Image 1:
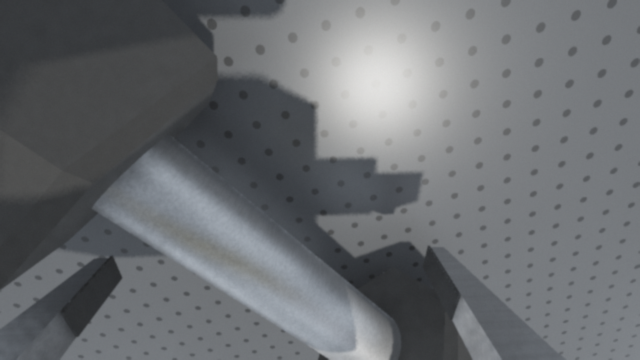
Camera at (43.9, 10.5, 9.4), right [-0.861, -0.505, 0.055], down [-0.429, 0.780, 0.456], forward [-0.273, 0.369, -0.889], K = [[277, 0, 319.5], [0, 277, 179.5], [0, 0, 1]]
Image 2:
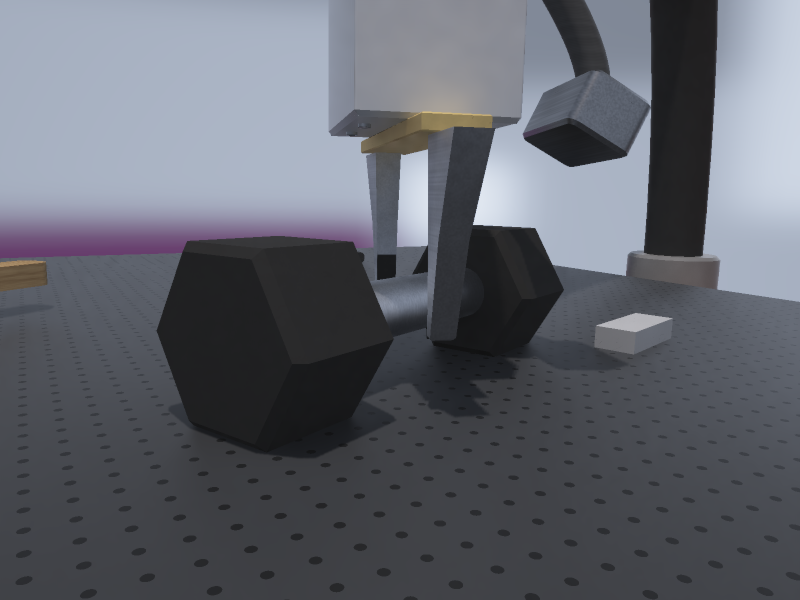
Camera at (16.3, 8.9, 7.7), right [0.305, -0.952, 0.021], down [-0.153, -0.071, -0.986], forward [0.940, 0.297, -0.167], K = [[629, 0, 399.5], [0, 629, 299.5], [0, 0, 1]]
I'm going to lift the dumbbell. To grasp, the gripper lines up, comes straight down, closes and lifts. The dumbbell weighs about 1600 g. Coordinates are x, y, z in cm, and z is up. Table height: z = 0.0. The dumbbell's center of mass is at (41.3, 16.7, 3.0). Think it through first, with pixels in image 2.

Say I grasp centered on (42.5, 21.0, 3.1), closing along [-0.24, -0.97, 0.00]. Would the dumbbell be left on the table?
Open fingertips: (243, 283) and (411, 304)
Their height above the table: 3.1 cm
Way in: a finger hits the dumbbell at (417, 278).
Answer: Yes
